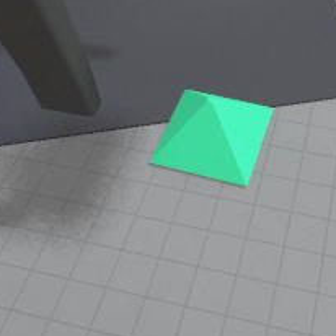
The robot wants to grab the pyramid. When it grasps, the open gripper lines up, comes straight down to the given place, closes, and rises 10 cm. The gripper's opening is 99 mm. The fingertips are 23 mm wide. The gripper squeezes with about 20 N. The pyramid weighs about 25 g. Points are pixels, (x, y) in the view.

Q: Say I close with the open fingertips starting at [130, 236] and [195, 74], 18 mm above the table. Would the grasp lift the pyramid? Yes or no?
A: No
